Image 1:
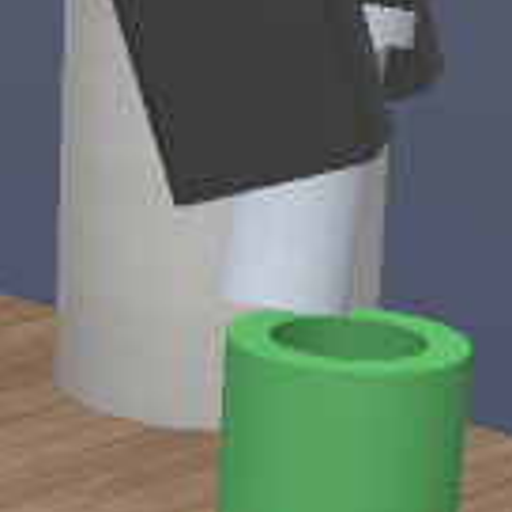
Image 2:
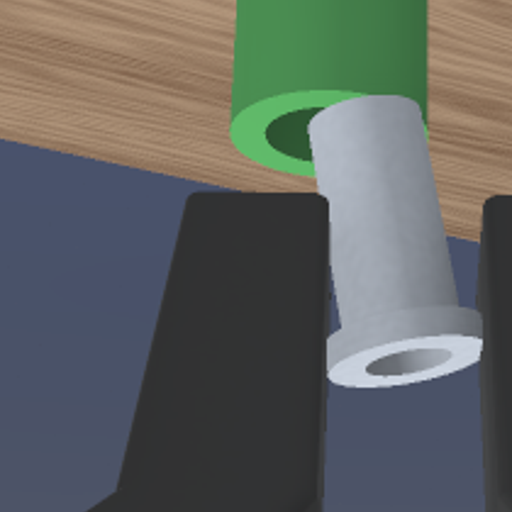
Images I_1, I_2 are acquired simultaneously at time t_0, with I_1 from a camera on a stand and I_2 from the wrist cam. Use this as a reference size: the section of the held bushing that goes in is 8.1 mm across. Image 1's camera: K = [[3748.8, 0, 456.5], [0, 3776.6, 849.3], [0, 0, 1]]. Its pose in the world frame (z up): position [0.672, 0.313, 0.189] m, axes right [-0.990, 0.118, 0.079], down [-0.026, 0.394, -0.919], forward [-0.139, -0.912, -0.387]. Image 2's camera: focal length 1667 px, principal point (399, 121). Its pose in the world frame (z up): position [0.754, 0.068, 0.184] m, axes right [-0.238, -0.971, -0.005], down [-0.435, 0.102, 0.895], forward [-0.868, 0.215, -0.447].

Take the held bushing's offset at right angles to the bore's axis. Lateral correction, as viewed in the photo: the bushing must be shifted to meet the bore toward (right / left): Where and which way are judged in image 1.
Right
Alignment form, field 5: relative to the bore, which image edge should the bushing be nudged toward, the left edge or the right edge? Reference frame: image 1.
Right edge
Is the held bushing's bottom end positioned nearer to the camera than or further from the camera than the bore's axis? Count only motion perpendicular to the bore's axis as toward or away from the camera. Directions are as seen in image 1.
further
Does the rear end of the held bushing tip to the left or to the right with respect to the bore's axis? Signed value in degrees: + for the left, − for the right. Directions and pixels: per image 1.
-4
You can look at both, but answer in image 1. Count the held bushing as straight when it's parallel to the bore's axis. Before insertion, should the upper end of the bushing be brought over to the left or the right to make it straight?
left
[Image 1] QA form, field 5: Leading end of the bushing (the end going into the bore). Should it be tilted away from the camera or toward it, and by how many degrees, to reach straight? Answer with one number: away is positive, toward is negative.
10°
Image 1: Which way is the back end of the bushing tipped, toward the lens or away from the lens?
Away from the lens
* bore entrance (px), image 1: (348, 338)
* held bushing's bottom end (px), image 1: (282, 304)
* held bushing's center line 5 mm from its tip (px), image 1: (294, 219)
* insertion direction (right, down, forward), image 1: [-0.08, 0.92, 0.39]
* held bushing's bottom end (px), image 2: (364, 120)
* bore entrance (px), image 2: (329, 136)
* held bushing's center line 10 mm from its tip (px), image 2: (388, 252)
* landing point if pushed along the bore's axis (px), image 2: (364, 108)
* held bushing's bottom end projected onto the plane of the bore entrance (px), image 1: (281, 318)
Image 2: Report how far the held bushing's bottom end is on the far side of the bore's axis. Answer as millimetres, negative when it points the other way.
-5
